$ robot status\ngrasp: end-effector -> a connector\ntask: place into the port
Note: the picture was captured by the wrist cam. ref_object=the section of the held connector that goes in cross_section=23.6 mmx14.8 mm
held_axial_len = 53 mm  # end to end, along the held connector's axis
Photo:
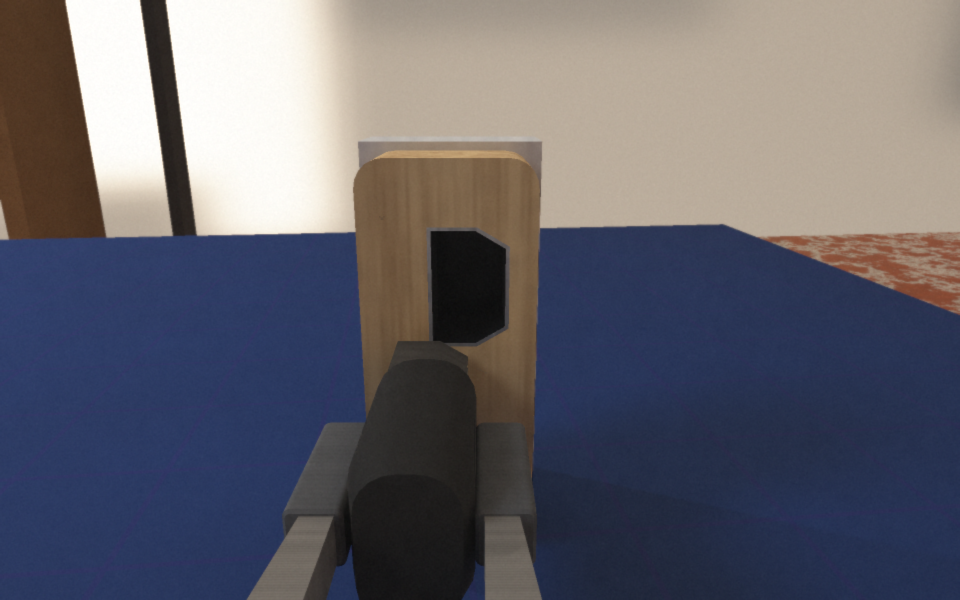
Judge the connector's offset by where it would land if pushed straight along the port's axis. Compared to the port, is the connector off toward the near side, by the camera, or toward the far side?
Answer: Toward the far side, 24 mm.
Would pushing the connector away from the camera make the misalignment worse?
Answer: Yes
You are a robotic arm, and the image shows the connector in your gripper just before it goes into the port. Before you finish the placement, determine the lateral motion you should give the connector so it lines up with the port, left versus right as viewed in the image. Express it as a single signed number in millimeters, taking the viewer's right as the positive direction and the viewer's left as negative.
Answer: +5 mm
